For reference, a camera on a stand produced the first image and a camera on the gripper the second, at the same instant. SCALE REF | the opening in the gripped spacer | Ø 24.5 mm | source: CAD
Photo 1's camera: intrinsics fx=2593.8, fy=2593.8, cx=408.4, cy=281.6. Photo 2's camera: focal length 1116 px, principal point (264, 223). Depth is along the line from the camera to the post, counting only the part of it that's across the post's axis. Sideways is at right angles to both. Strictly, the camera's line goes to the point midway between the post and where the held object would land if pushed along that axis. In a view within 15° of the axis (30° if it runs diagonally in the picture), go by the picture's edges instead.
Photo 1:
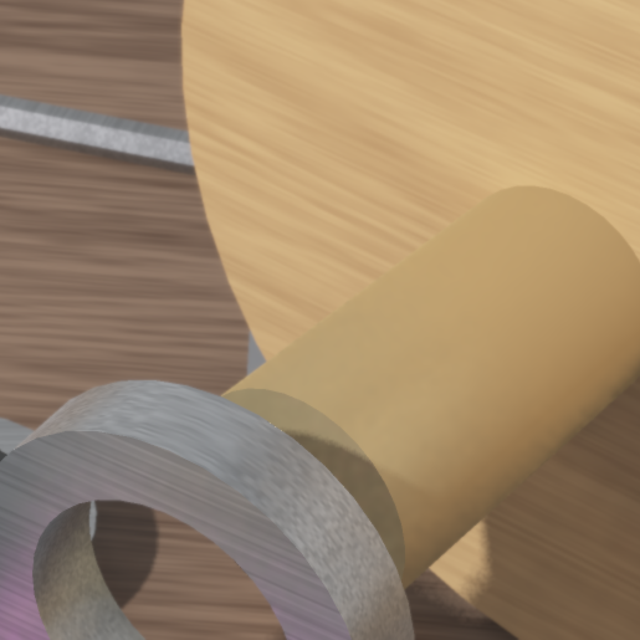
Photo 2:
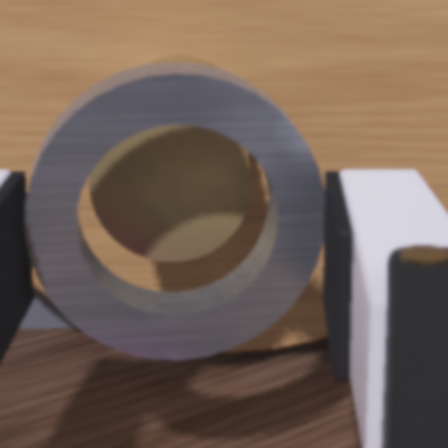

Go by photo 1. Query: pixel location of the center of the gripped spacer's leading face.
(215, 575)

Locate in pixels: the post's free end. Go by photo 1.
(295, 507)

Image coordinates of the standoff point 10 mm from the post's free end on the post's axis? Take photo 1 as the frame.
(221, 567)

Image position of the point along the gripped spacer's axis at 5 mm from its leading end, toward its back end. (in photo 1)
(181, 611)

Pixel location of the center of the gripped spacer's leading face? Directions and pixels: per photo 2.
(174, 203)

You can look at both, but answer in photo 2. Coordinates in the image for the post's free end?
(170, 186)

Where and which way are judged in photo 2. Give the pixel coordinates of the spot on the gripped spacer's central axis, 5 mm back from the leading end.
(176, 215)

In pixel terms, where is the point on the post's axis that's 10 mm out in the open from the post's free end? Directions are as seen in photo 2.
(166, 208)

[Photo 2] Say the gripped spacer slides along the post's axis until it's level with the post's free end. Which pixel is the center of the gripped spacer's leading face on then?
(177, 177)

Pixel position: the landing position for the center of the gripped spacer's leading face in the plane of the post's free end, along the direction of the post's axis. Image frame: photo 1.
(307, 500)

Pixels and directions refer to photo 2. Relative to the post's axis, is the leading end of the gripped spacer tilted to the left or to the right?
Left

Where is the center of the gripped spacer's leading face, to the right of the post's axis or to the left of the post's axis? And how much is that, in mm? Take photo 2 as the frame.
0.9 mm right

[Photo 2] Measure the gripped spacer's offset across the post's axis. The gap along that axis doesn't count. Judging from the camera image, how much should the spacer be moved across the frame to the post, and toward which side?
0.9 mm toward the left

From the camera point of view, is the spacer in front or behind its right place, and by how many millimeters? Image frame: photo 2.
In front, 1.5 mm

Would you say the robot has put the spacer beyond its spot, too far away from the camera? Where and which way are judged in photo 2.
No
